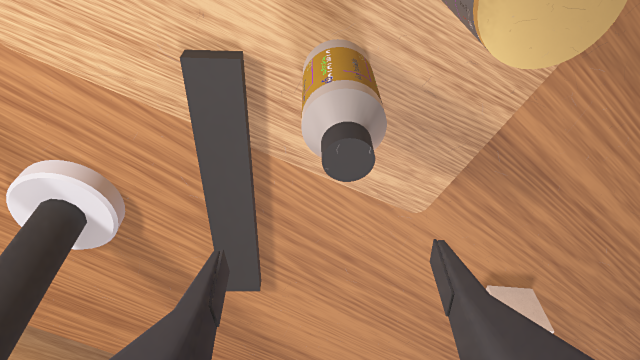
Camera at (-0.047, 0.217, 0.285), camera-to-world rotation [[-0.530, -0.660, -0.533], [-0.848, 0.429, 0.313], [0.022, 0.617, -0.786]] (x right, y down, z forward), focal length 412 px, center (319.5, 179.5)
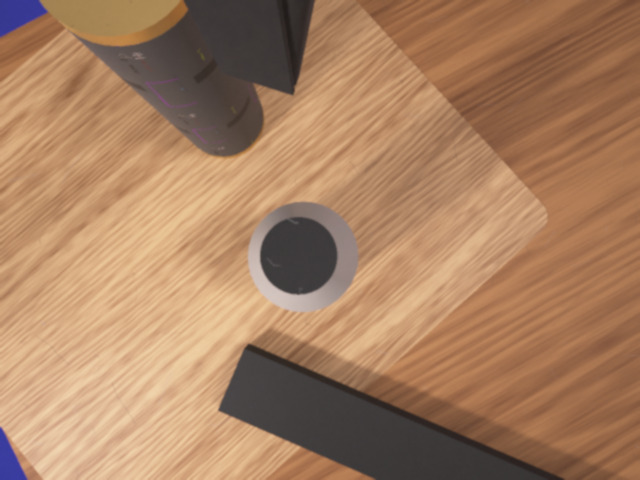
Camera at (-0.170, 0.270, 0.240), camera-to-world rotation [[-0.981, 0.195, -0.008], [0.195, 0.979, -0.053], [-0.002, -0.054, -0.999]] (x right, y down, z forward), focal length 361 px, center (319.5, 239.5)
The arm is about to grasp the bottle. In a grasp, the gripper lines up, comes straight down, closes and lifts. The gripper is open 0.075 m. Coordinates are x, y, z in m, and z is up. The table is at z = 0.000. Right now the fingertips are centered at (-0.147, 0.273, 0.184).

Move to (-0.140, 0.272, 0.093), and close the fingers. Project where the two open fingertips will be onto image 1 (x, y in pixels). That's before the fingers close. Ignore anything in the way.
(246, 119) and (387, 112)

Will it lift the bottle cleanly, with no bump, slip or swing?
No
